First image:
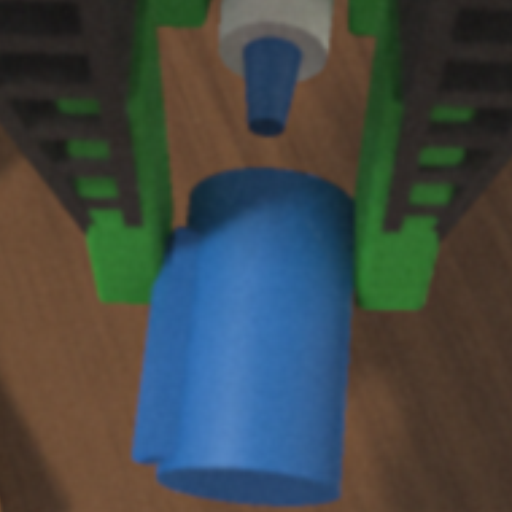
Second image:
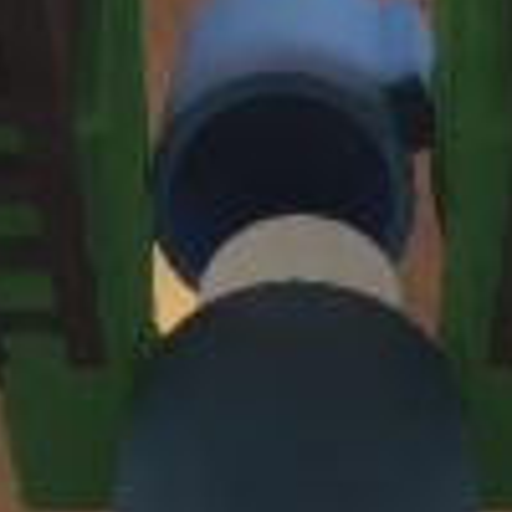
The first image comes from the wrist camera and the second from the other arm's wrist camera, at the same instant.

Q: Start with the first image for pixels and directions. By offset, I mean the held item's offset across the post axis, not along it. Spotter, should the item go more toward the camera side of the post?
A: Yes
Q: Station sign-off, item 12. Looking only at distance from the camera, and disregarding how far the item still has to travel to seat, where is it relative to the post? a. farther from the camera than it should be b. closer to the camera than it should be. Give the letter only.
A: a
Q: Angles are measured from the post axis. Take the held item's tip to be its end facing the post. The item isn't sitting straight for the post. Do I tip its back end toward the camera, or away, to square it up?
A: Toward
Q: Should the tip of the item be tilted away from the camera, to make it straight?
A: Yes
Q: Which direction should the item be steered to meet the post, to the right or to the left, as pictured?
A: It should be steered to the left.
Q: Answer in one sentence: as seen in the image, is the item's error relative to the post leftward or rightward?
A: Its error is rightward.
